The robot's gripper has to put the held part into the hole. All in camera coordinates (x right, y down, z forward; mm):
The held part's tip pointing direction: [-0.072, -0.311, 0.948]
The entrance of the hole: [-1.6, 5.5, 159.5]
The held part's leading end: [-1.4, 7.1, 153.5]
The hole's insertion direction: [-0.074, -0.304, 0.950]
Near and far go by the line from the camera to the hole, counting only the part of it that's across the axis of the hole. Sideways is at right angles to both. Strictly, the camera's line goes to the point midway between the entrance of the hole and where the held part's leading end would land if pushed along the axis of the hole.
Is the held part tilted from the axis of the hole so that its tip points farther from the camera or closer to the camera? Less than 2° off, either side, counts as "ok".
ok
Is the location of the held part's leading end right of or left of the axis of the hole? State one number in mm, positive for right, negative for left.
-0.1
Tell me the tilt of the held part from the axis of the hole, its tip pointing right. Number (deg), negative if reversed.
0
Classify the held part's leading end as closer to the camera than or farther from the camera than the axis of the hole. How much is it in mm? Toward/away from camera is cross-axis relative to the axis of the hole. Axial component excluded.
0.3 mm closer
